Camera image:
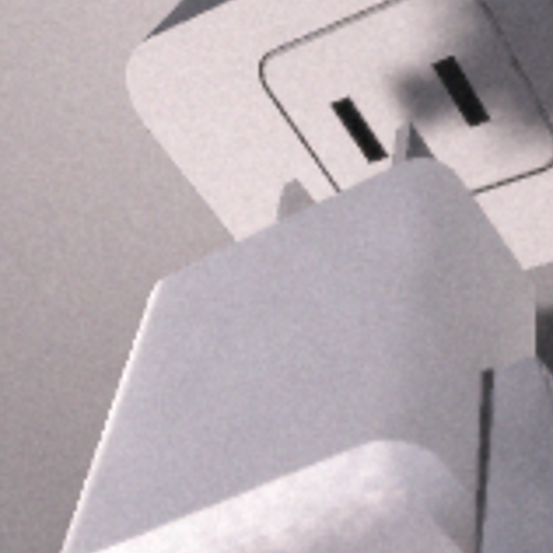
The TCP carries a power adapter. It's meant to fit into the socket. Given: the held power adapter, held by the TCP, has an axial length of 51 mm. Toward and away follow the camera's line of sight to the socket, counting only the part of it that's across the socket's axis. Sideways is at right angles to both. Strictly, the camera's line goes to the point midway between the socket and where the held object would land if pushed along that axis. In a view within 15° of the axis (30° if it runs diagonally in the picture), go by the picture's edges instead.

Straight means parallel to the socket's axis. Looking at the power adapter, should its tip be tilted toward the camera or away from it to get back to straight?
toward

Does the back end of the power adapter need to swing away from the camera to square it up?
Yes

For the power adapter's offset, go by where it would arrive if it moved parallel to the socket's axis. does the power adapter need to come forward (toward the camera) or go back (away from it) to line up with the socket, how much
forward, 1 mm

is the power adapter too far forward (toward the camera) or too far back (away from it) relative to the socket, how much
too far back, 1 mm

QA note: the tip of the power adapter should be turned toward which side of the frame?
Right

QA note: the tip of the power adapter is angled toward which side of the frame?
Left

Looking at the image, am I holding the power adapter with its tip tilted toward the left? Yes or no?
Yes
